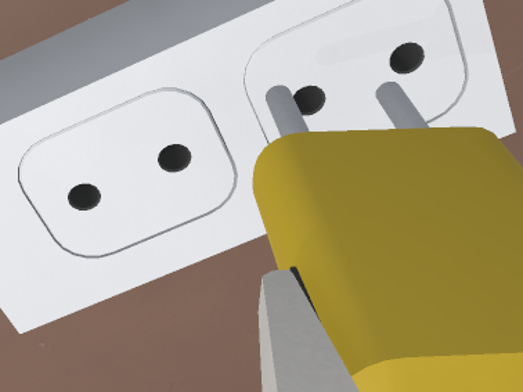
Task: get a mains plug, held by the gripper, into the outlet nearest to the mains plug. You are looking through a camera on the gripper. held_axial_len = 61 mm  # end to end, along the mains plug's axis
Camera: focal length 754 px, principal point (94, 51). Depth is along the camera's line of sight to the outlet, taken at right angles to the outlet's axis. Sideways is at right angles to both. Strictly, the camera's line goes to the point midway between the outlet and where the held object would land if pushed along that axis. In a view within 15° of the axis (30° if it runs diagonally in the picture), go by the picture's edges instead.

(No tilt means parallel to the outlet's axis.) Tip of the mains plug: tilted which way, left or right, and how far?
4° to the right

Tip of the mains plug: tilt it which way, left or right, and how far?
4° to the left

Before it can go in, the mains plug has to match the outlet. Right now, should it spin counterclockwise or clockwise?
counterclockwise

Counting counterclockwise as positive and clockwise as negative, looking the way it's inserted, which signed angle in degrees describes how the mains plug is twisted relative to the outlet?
-24°

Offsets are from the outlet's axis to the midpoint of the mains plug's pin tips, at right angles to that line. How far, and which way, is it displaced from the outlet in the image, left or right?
5 mm left

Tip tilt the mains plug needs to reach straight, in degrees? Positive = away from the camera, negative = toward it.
+2°

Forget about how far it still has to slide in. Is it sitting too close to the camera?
Yes

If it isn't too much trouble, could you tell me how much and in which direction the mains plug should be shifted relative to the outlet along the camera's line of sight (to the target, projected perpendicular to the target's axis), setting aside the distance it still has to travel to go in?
7 mm away from the camera
